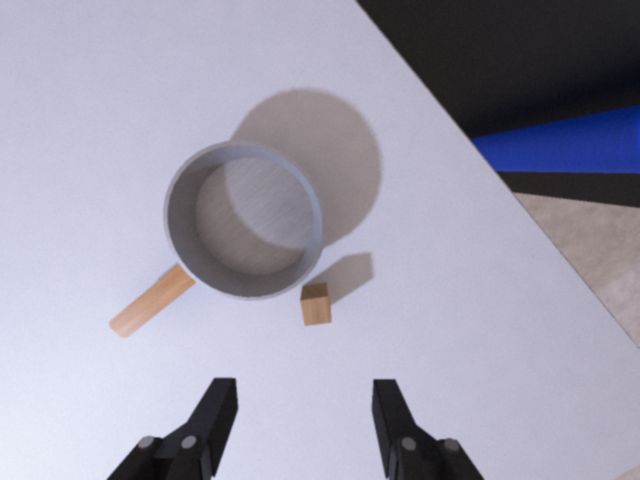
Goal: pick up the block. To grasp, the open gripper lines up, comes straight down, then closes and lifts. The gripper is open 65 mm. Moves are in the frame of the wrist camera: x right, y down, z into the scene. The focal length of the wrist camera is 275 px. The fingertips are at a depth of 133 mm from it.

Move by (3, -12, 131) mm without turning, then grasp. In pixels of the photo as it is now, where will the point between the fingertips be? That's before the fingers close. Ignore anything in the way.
(315, 305)

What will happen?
It's held firmly, and lifts cleanly.

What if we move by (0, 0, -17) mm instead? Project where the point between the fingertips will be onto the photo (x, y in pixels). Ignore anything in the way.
(302, 416)

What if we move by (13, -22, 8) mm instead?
(331, 341)

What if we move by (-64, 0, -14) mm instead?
(155, 412)

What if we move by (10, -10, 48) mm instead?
(323, 338)

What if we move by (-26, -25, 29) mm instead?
(262, 323)

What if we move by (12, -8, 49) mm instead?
(327, 339)

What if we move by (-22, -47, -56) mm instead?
(214, 338)

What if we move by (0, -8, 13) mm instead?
(306, 364)
